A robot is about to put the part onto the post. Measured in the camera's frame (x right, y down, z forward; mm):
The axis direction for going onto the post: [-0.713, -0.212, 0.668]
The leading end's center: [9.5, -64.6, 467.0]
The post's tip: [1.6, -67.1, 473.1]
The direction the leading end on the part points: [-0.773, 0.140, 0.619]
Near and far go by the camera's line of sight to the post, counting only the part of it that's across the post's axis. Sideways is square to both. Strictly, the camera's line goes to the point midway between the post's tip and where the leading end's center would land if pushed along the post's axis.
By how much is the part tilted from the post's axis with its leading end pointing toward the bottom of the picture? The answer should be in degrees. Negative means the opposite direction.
+20.3
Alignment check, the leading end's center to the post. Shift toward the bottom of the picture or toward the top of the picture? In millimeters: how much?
Up, 0.3 mm
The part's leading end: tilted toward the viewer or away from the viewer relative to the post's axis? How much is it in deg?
Toward, 4.5°
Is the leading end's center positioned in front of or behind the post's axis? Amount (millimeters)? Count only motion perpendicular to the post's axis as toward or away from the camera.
Behind, 0.9 mm
